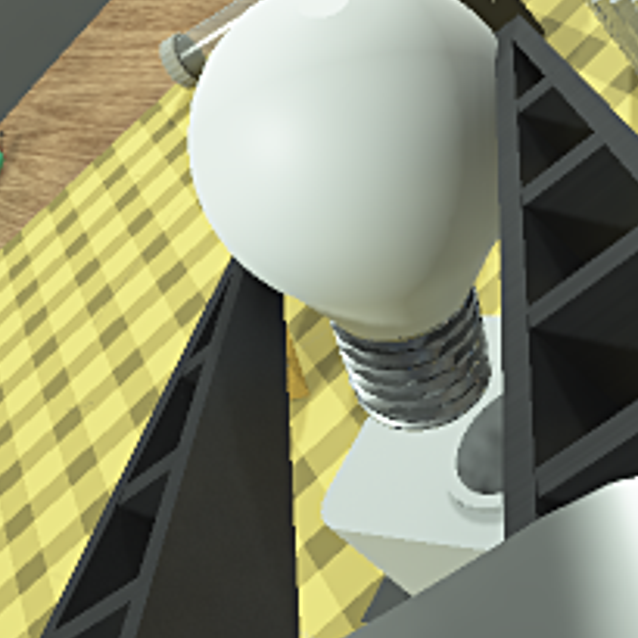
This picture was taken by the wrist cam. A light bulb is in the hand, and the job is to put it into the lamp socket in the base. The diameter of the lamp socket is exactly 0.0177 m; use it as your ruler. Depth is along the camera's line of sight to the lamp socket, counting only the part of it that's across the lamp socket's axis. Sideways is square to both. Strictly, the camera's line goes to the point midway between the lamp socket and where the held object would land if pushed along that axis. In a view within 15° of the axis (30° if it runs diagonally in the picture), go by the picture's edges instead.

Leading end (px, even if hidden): (423, 377)
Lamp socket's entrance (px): (512, 437)
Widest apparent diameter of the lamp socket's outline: 135 px
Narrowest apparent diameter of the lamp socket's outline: 85 px
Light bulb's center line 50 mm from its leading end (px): (332, 38)
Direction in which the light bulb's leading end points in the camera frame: [0.19, 0.79, 0.59]
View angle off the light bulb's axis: 40 degrees
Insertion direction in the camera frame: [0.59, 0.70, 0.40]
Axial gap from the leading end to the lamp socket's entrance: 20.9 mm
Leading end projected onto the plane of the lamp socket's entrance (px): (518, 472)
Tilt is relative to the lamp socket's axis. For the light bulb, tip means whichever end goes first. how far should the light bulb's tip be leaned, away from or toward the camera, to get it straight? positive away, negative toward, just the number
-18°
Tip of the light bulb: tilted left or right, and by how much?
Left by 19°
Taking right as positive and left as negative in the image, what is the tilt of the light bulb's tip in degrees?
-19°
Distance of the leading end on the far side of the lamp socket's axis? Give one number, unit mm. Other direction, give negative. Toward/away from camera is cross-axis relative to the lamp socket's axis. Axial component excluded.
-5.9
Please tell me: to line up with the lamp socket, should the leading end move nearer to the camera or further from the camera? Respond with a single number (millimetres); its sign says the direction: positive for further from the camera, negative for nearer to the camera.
5.9
